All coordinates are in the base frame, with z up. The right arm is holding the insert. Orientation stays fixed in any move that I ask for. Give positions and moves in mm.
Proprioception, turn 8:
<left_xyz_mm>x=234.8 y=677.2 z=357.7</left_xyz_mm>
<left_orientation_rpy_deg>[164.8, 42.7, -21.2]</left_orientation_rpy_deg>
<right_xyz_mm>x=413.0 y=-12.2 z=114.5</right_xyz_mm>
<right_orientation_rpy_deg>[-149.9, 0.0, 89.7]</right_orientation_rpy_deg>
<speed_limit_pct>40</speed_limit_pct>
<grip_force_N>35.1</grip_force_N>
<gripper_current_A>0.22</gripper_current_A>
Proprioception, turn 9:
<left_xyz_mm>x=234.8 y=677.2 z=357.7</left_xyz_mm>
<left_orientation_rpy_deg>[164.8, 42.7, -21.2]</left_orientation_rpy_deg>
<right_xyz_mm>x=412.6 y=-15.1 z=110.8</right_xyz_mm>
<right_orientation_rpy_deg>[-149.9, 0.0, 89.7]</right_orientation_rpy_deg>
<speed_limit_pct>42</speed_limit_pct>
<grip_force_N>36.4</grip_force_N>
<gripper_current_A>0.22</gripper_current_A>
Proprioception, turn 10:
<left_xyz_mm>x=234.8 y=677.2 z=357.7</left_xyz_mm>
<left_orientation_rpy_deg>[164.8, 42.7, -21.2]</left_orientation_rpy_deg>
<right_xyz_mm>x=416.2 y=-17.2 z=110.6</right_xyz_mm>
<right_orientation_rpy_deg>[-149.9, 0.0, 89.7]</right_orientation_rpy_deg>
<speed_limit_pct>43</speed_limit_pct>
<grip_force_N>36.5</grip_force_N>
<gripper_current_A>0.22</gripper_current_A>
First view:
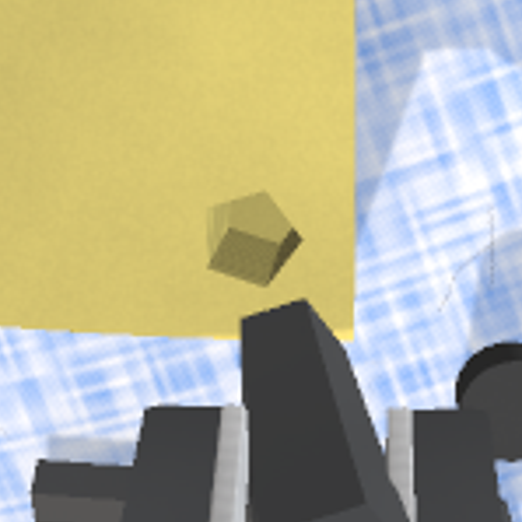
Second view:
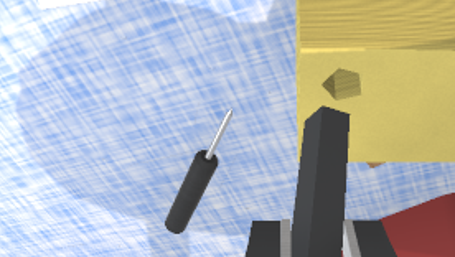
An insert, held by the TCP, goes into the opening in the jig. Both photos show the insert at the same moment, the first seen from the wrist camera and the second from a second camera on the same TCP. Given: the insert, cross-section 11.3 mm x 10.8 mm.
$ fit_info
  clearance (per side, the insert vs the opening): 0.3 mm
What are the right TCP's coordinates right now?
x=416.2 y=-17.2 z=110.6
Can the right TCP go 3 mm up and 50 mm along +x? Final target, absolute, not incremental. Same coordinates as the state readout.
x=466.2 y=-17.2 z=113.6
